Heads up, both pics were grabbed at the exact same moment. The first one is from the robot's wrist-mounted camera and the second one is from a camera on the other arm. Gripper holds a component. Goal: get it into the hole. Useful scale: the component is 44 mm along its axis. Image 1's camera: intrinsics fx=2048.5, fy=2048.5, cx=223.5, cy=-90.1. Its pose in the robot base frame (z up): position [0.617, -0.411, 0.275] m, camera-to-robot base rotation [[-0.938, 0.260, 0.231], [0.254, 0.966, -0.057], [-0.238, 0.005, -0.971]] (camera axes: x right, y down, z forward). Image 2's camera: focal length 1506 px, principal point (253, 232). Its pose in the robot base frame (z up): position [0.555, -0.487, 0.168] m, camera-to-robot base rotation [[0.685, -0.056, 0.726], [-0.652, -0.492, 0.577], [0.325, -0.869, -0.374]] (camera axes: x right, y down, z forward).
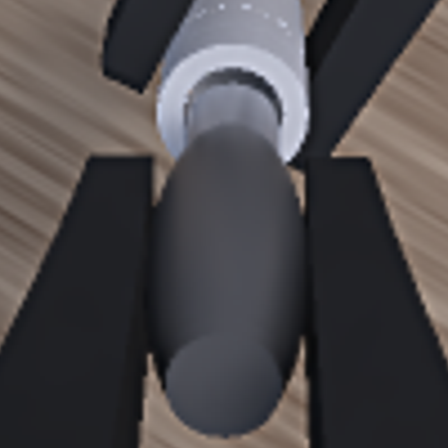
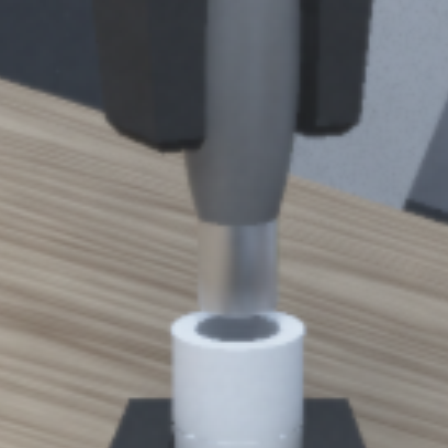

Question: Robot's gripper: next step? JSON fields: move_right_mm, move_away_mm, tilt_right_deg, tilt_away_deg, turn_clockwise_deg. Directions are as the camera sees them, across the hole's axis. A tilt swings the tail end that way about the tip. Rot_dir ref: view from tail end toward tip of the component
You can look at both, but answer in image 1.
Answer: {"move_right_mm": 0.0, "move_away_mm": 0.0, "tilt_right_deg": 0, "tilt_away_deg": 0, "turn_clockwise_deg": 0}
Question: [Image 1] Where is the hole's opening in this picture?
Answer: (232, 115)
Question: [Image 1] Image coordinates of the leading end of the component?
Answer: (232, 125)
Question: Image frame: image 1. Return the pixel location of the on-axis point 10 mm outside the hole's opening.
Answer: (231, 161)
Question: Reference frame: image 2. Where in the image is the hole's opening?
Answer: (237, 327)
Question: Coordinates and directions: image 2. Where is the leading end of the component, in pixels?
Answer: (237, 305)
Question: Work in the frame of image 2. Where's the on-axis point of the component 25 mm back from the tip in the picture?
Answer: (237, 51)
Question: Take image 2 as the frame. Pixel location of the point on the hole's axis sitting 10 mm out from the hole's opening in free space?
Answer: (237, 229)
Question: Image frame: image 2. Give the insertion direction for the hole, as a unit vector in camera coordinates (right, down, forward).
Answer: [0.00, 0.97, 0.25]
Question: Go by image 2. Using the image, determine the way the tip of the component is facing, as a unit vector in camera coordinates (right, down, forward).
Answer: [0.00, 0.97, 0.25]
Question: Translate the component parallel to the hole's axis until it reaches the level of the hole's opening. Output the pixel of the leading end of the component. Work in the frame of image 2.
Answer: (237, 327)
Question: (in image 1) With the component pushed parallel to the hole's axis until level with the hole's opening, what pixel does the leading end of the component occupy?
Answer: (232, 115)
